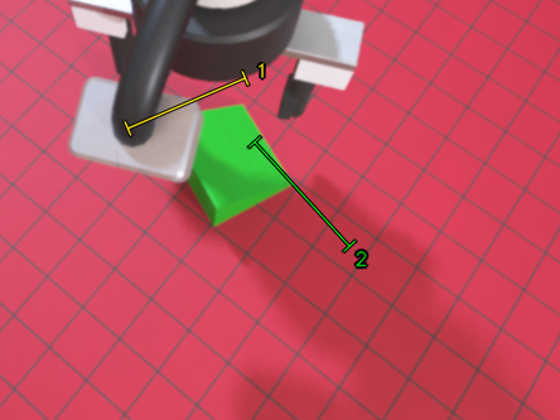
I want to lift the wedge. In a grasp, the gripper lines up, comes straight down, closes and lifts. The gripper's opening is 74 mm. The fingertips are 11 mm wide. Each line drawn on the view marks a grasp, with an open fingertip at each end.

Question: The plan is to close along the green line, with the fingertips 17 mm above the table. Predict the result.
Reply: The fingers miss it, and close on air.
